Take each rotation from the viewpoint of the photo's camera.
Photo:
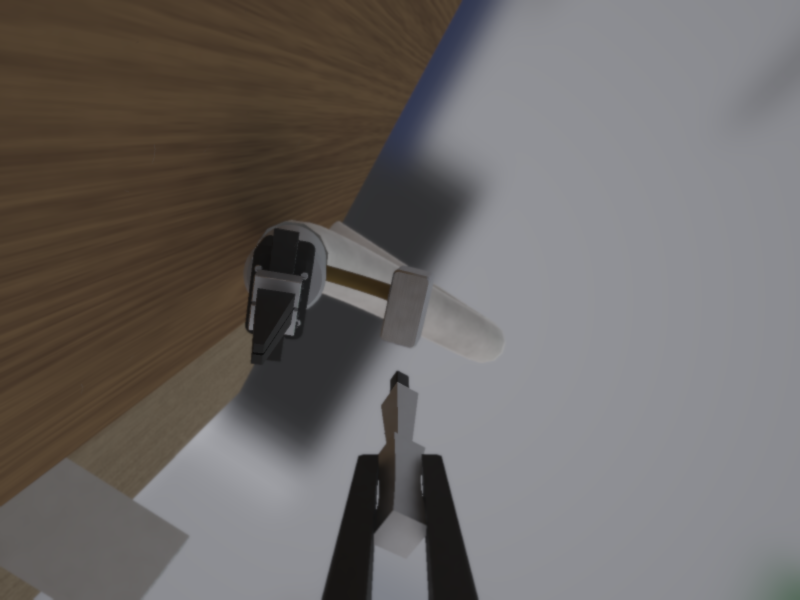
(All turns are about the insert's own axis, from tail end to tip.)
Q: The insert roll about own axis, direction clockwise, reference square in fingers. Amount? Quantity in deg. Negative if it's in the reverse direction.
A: +32
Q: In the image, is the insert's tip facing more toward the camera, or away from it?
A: Away
